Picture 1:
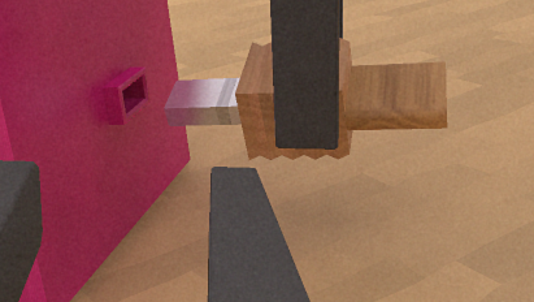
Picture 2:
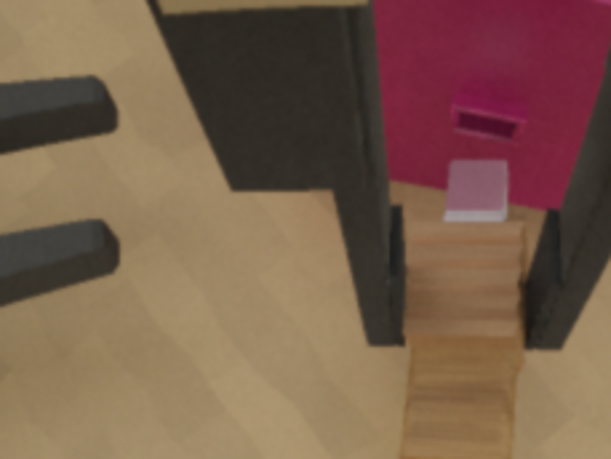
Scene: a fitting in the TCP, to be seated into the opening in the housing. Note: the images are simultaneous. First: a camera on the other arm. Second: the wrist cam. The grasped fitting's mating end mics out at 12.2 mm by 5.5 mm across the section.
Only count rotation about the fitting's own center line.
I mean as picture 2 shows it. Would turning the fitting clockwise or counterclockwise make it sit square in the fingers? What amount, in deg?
10° clockwise
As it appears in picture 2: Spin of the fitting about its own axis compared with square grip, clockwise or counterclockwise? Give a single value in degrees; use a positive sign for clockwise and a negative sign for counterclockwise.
-10
